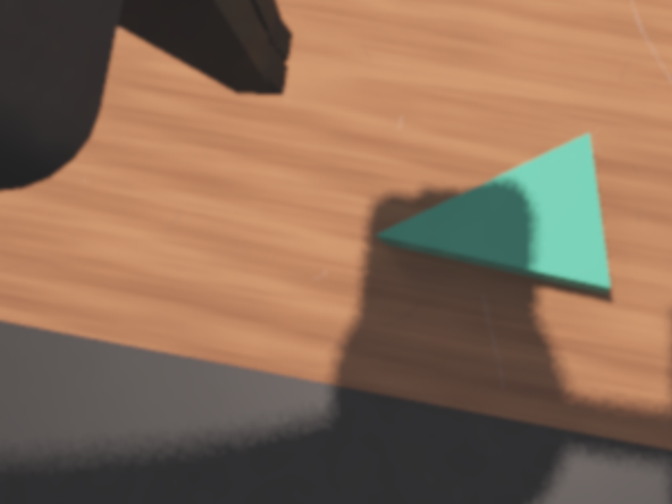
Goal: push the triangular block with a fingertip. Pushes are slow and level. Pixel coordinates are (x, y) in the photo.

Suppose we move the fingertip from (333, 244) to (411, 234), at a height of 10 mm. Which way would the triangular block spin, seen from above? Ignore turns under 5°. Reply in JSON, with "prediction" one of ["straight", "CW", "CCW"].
{"prediction": "straight"}
